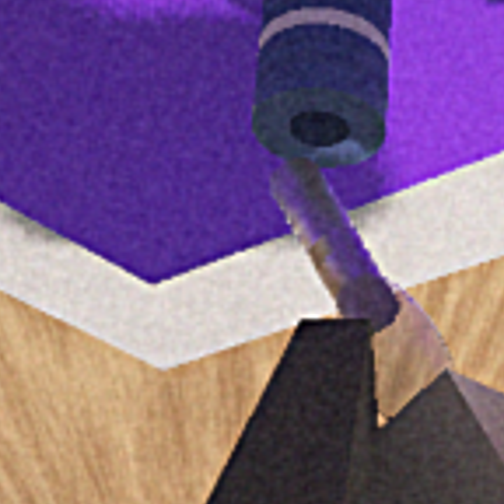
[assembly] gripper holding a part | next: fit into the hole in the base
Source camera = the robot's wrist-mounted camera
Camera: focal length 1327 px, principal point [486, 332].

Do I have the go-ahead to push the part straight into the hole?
No. Tilt the part's back end 26° left and 13° farther from the camera, pivoting on its leading end. Move the part 1.9 mm right and 2.6 mm closer to the camera. Then slide it straight in.

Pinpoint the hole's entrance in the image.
[319, 129]

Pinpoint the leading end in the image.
[293, 176]

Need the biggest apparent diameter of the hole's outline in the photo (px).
62

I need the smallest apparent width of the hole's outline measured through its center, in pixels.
36

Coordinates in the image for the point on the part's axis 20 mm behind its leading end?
[393, 348]

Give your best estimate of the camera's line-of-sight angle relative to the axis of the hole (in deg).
54

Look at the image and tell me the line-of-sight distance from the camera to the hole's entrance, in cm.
11.4 cm

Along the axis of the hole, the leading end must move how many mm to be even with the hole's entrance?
3.3 mm

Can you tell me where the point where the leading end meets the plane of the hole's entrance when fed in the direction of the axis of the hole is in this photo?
[295, 145]
